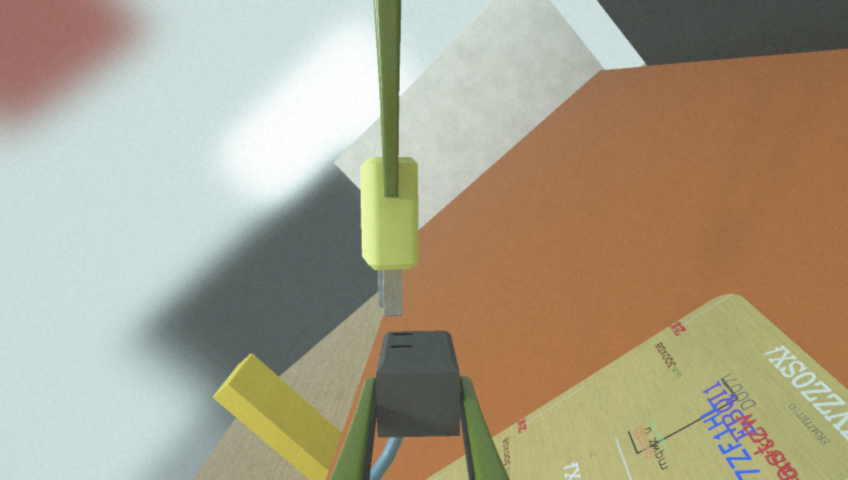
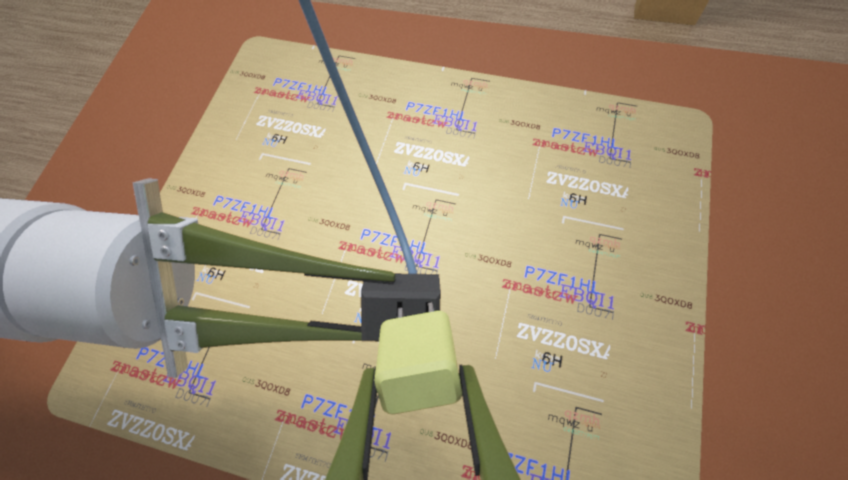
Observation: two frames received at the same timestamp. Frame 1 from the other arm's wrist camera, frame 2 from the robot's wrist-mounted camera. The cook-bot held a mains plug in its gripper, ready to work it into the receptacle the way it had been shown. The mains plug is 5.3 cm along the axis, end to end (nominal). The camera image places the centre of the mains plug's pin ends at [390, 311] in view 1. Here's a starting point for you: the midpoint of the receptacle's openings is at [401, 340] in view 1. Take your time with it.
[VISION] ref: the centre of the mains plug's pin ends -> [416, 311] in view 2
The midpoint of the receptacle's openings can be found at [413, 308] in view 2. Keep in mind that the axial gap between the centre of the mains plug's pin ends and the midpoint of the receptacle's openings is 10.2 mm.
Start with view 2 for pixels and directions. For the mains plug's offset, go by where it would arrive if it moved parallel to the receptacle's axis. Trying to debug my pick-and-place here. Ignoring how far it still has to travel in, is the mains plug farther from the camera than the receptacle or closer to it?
Closer

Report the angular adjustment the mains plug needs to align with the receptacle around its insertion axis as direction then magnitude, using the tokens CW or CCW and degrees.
CW 12

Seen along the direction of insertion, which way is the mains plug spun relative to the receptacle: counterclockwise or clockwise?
It's spun counterclockwise.

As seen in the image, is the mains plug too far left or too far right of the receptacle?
Too far right

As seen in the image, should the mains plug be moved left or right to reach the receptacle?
Left

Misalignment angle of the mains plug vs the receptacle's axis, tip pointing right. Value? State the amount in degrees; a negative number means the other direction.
-1

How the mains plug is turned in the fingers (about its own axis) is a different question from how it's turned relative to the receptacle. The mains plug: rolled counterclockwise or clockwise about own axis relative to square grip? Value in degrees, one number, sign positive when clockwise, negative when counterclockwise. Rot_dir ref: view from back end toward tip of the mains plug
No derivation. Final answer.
-10

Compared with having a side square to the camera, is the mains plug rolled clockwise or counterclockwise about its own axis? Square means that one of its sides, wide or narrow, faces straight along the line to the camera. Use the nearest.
Counterclockwise

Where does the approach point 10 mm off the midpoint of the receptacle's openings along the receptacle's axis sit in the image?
[413, 319]

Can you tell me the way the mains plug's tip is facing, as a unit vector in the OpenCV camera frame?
[-0.03, -0.33, 0.94]

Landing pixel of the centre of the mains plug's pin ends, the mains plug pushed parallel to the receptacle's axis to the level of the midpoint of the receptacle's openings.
[417, 300]

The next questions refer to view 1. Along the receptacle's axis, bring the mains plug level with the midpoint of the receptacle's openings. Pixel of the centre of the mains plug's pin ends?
[390, 338]

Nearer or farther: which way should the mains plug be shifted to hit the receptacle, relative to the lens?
Nearer
